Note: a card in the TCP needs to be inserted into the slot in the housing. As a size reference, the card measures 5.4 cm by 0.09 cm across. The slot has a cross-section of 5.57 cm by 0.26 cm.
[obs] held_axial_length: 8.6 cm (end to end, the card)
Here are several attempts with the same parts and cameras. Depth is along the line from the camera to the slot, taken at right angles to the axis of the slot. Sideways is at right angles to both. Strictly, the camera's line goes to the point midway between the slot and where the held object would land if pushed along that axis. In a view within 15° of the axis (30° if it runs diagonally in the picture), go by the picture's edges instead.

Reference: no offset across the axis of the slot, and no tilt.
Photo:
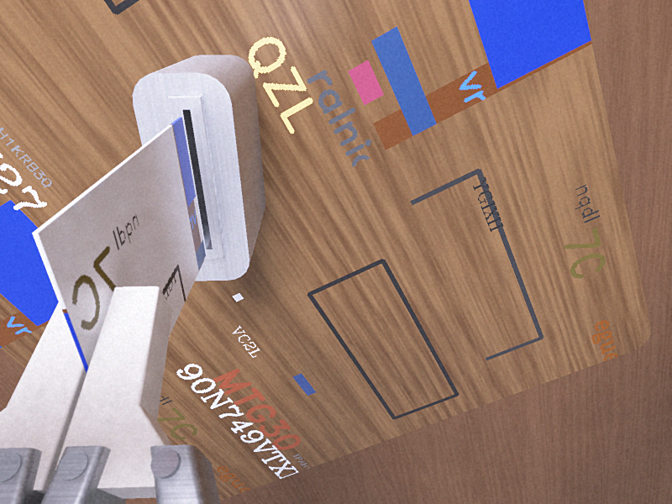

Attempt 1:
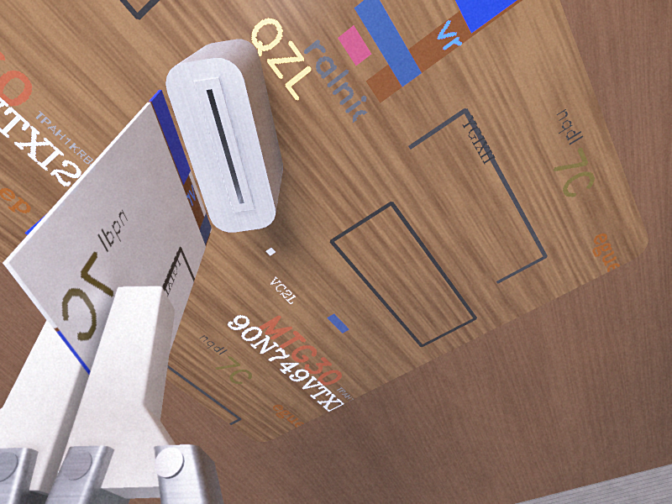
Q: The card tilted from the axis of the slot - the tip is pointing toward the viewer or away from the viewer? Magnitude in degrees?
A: toward, 5°

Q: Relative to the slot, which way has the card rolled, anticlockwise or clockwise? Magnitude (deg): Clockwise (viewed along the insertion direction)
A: clockwise, 1°

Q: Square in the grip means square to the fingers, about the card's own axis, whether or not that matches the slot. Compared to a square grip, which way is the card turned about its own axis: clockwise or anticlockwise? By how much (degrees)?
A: anticlockwise, 7°

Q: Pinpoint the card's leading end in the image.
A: (188, 166)

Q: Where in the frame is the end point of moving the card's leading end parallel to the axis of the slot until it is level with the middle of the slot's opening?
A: (216, 123)

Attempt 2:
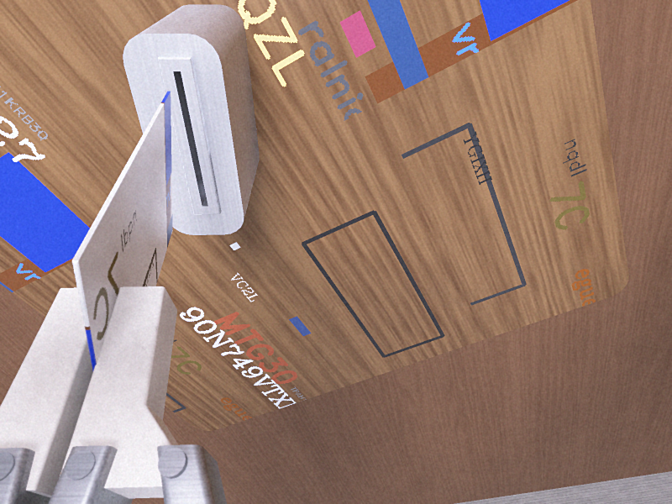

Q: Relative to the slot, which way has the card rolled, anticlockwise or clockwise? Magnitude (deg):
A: clockwise, 12°

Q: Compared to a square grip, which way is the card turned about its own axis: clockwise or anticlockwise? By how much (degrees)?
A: clockwise, 12°

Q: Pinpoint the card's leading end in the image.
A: (170, 167)

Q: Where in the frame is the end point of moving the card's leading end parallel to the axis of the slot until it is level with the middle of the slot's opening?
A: (185, 142)

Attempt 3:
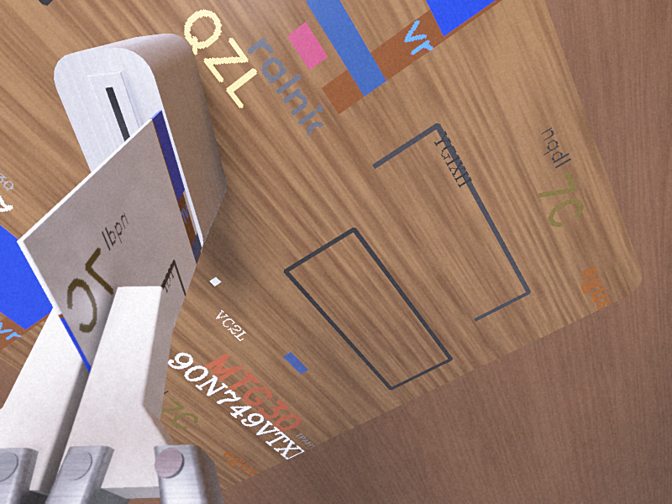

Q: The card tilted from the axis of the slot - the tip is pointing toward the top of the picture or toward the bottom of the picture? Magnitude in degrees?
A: up, 1°

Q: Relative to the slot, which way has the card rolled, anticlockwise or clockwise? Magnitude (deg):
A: clockwise, 1°

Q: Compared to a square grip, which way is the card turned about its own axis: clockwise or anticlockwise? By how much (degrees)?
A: anticlockwise, 5°

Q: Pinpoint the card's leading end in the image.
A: (182, 185)

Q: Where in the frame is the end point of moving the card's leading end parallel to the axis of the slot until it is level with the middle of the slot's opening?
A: (190, 174)

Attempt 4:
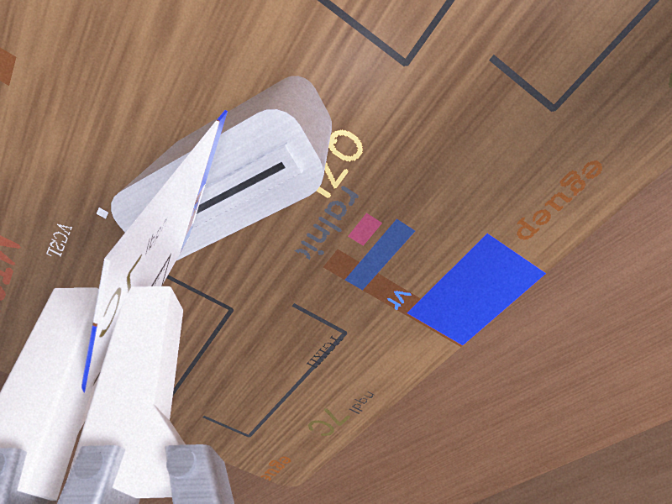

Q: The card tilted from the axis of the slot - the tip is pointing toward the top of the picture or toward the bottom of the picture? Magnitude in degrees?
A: up, 2°

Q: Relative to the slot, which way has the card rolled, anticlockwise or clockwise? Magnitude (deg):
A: anticlockwise, 37°

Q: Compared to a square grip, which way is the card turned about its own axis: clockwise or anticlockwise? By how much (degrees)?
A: clockwise, 24°

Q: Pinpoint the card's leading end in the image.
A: (205, 179)

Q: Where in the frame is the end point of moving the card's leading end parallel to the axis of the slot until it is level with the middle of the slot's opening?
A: (206, 177)

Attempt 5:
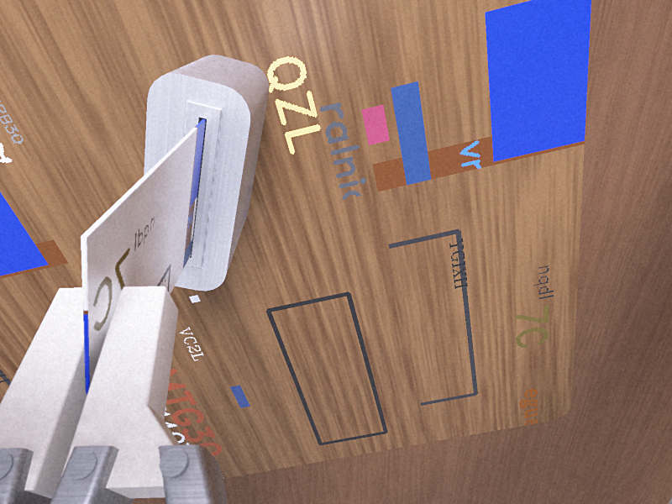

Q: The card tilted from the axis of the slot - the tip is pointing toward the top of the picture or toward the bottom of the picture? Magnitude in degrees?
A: 0°

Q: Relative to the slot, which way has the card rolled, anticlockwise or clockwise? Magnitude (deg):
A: 0°

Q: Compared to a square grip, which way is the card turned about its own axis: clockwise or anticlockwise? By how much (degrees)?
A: clockwise, 15°

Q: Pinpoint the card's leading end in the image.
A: (196, 192)

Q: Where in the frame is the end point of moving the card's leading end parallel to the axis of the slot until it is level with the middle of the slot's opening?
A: (196, 192)

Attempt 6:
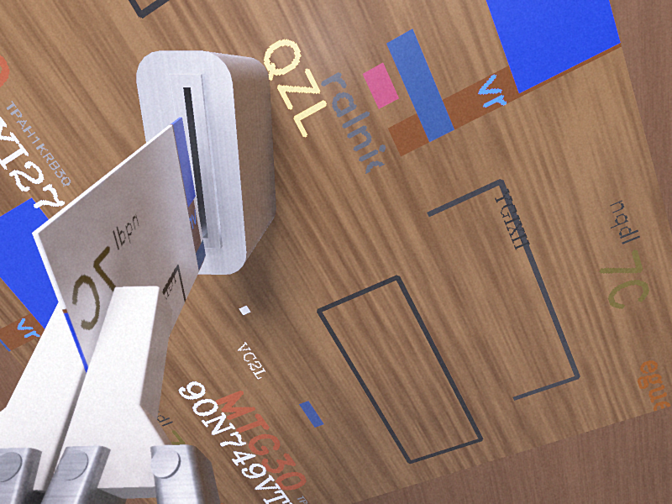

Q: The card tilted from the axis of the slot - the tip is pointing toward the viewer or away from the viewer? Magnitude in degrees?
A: away, 1°

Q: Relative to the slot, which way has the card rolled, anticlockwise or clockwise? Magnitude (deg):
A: 0°

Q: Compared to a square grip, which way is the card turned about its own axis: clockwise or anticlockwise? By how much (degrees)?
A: 0°

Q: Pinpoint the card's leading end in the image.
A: (193, 192)

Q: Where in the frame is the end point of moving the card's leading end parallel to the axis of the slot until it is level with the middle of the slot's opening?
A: (199, 188)

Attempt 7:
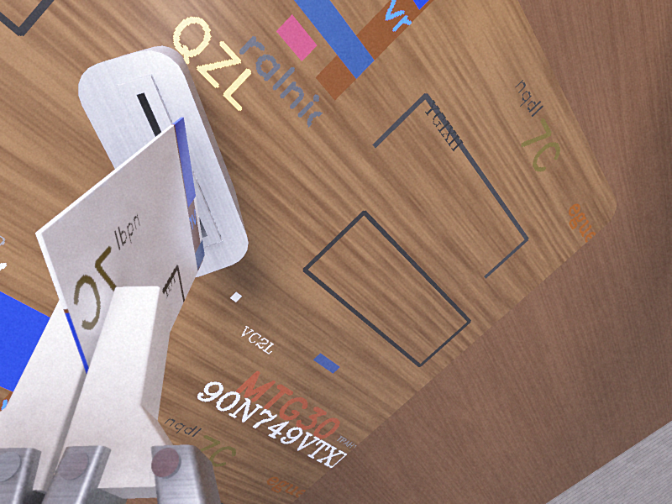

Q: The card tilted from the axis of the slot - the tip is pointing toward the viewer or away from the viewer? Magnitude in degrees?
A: toward, 6°

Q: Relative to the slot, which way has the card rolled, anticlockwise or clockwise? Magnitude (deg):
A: clockwise, 15°

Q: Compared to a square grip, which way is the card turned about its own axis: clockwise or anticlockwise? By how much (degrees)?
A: clockwise, 1°

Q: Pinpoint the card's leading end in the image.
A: (194, 192)

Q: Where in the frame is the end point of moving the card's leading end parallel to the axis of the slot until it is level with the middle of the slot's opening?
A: (194, 188)
